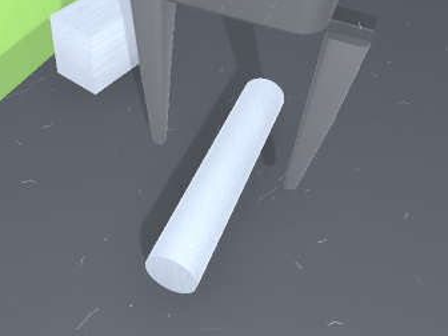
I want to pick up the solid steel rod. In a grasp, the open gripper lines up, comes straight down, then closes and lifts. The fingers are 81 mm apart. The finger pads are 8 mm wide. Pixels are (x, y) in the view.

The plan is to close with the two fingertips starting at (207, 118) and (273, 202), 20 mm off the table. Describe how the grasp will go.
It slips out of the fingers as they lift.
